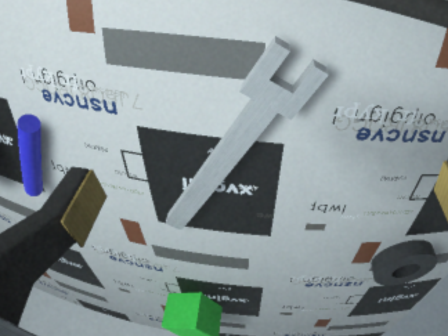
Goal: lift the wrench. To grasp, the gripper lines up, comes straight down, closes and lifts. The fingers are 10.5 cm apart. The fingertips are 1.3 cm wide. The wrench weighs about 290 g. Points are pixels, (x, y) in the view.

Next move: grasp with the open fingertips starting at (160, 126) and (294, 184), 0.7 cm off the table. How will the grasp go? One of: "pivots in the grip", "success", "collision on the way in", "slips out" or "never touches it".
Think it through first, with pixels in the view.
Way in: clear.
The fingers overlap it by 0.3 cm from their tips.
Width at the pads: 1.6 cm
Once gripped, the pads press on it head-on.
Weight: about 290 g
Center of mass: (227, 153), 0.1 cm horizontally from the middle of where it's gripped
The pads can hold that.
Answer: success
